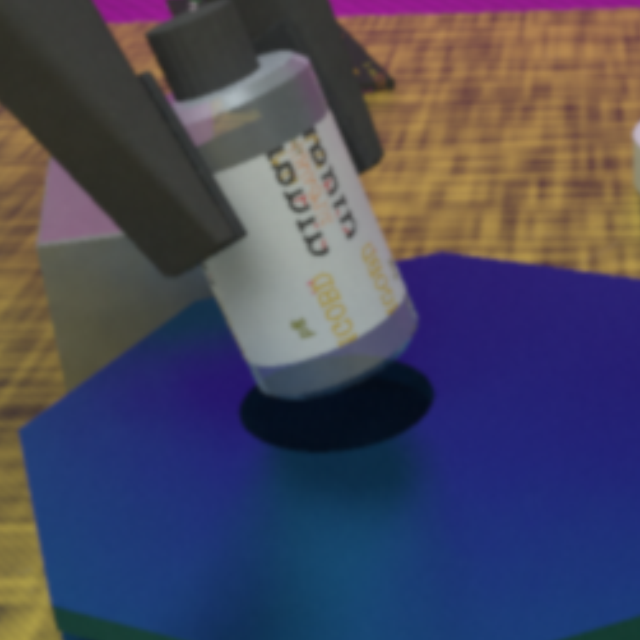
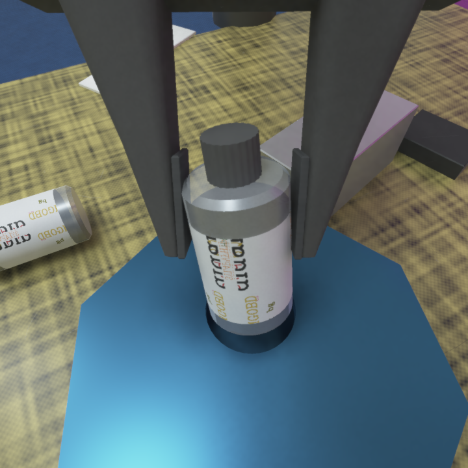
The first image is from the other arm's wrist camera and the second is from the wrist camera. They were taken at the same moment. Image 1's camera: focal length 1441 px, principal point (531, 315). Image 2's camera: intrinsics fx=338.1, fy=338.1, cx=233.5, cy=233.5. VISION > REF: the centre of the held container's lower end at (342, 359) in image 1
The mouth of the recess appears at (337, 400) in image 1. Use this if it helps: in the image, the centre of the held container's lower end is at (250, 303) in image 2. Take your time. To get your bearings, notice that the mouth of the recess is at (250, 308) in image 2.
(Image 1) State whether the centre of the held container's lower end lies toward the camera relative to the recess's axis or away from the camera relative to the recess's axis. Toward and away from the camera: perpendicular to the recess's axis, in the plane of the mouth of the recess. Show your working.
Image 1: lower end at (342, 359), recess at (337, 400)
Image 2: lower end at (250, 303), recess at (250, 308)
Let g be the gap along the axis, d the offset away from image 1's camera, and s the offset to the right in image 1
s ≈ 1.8 mm
In image 1 it looks 7.4 mm out along the axis: 0.87 g + 0.49 d = 7.4
In image 2 it looks 0.0 mm across the axis (right is positive): 0.71 d + 0.71 s = 0.0
Solving: g = 9.5 mm, d = -1.8 mm
=> toward
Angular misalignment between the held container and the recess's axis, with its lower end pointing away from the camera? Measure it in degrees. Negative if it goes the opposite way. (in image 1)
-6
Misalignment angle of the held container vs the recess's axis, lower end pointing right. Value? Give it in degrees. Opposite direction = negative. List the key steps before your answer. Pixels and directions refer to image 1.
Lower end at (342, 359)
50 mm back along its center line: (229, 107)
If it were straight, that would be at (313, 95)
The difference has a component of 86.7 px left
At about 5.99 px/mm, that's 86.7 / 5.99 = 14.5 mm
Its top leans asin(14.5 / 50) = 17° that way, so its lower end points right
=> +17
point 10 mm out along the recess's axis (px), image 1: (332, 353)
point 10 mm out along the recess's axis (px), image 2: (251, 297)
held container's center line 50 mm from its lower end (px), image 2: (236, 188)
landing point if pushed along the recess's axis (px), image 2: (250, 313)
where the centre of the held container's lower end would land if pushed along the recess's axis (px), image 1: (347, 404)
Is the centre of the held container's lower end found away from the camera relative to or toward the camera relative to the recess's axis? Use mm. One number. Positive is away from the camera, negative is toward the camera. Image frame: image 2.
-2.5
